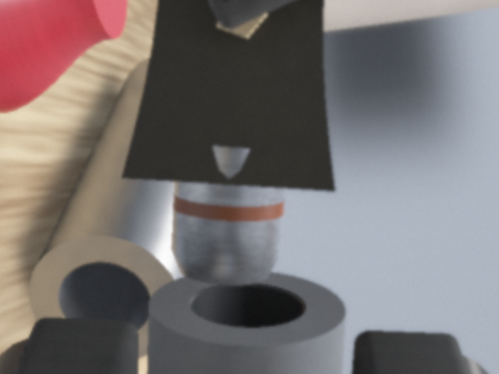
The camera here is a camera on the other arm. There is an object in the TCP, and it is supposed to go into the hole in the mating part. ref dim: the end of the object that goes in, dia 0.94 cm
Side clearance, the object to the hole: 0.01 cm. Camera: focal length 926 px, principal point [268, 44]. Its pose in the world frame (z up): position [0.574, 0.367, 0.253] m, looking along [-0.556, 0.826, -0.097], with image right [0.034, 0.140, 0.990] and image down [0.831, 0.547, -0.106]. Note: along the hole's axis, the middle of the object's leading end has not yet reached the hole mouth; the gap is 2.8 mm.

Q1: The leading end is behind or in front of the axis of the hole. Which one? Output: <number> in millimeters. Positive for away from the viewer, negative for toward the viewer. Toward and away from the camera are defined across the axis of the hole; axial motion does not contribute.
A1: -0.4
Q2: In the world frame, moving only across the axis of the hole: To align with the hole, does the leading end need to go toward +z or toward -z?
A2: +z
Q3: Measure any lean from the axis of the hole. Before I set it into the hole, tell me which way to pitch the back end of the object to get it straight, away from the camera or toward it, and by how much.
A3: Toward the camera by 5°
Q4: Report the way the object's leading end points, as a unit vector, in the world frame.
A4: [0.82, 0.54, -0.17]
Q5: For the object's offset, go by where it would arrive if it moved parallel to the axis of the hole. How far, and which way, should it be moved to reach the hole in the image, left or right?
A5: 2.1 mm right
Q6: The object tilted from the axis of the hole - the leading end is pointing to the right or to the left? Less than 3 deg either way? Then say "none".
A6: none
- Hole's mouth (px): [247, 303]
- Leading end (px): [224, 272]
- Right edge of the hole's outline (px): [303, 305]
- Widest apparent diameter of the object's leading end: 88 px
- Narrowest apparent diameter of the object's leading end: 23 px
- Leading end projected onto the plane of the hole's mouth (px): [222, 304]
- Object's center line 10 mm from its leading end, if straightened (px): [228, 157]
